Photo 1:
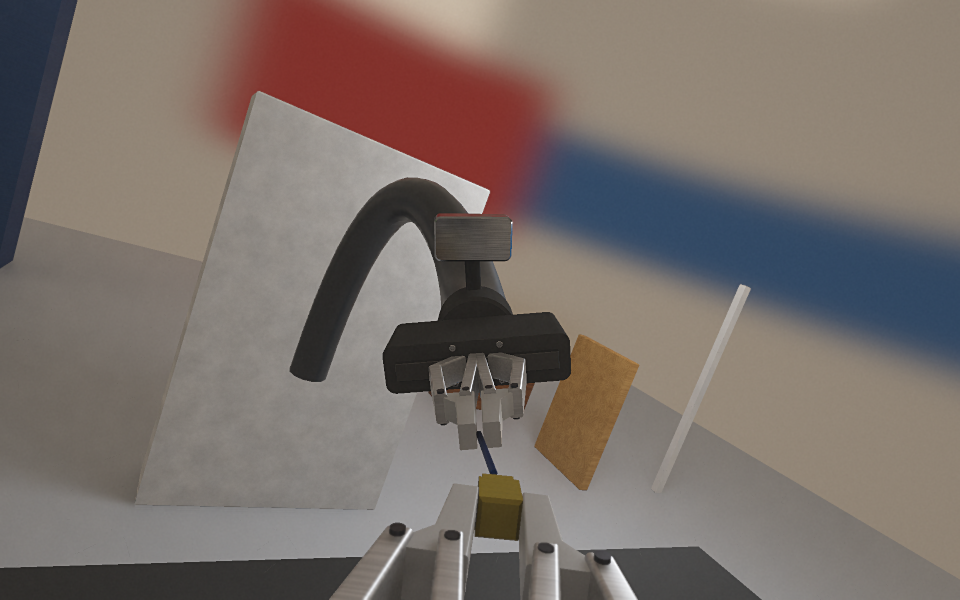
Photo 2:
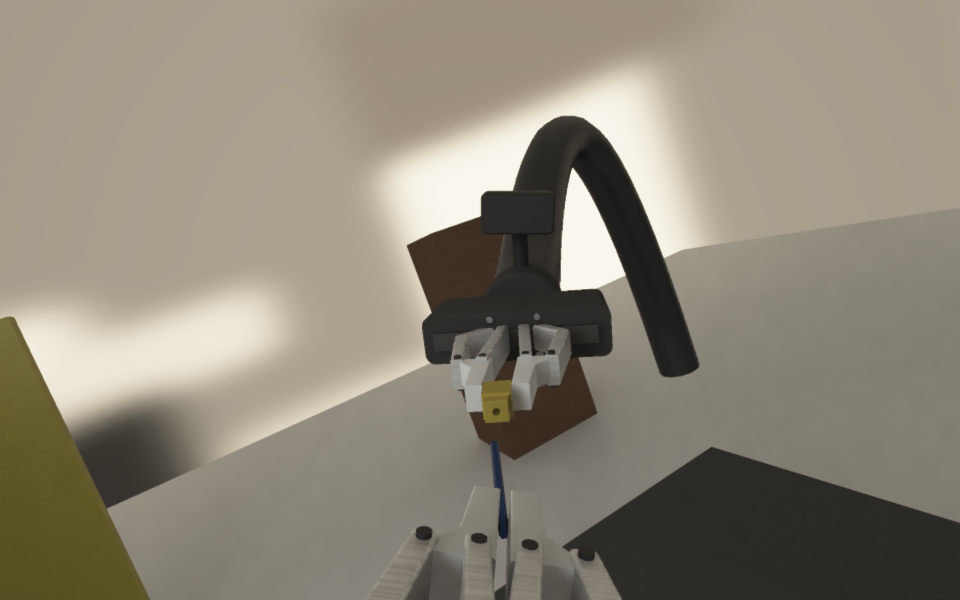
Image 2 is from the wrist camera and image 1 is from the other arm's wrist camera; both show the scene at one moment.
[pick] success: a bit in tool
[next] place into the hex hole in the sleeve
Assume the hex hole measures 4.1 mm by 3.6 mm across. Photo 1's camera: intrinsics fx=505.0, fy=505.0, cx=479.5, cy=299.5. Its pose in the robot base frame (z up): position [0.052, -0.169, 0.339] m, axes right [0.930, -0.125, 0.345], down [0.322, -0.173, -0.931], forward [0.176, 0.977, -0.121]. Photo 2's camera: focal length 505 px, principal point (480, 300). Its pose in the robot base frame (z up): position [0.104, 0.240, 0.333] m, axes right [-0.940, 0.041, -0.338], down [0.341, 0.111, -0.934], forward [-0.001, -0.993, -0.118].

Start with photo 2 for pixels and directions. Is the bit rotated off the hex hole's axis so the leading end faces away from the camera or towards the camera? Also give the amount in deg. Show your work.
If it were straight, the bit would be seen about 28° from end-on
It's seen about 30° from end-on
Its tail end leans 30 - 28 = 2° away from the camera, so its leading end points towards the camera
Final answer: 2° towards
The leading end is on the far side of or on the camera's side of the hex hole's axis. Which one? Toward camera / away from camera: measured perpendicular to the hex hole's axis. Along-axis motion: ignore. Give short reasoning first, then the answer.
Photo 2: leading end at (494, 443), hex hole at (496, 412)
Photo 1: leading end at (493, 473), hex hole at (496, 488)
Let g be the gap along the axis, d the offset away from photo 2's camera, and s the offset to the right in photo 2
s ≈ 0.4 mm
In photo 2 it looks 13.6 mm out along the axis: 0.42 g + 0.91 d = 13.6
In photo 1 it looks 6.2 mm out along the axis: 0.42 g - 0.91 d + 0.01 s = 6.2
Solving: g = 23.6 mm, d = 4.1 mm
Final answer: far side
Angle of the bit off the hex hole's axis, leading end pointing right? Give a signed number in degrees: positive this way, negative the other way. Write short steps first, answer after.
Leading end at (494, 443)
50 mm back along its center line: (502, 520)
If it were straight, that would be at (487, 515)
The difference has a component of 15.8 px right
At about 2.94 px/mm, that's 15.8 / 2.94 = 5.4 mm
Its tail end leans asin(5.4 / 50) = 6° that way, so its leading end points left
Final answer: -6
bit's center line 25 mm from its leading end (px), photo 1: (486, 453)
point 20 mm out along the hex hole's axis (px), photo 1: (494, 467)
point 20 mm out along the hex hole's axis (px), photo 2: (494, 431)
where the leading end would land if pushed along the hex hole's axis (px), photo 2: (496, 419)
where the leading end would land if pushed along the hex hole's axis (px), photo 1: (495, 498)
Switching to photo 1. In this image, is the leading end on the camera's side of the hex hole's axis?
no
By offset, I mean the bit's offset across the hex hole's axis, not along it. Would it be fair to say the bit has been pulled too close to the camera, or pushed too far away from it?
pushed
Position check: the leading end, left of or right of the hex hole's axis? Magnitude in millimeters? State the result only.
0.4 mm left
